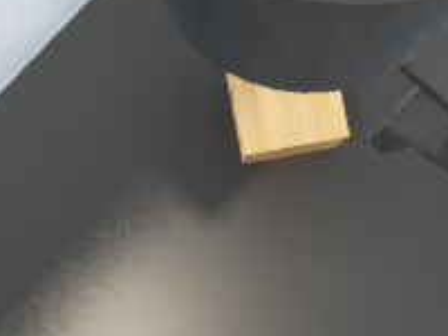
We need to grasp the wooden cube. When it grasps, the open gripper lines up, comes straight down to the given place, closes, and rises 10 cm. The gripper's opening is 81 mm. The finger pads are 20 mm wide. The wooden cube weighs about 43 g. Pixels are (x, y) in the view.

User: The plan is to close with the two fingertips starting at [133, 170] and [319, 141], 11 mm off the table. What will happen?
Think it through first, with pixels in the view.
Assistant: Way in: a finger hits the wooden cube at [330, 139].
Answer: A finger hits the wooden cube on the way in.
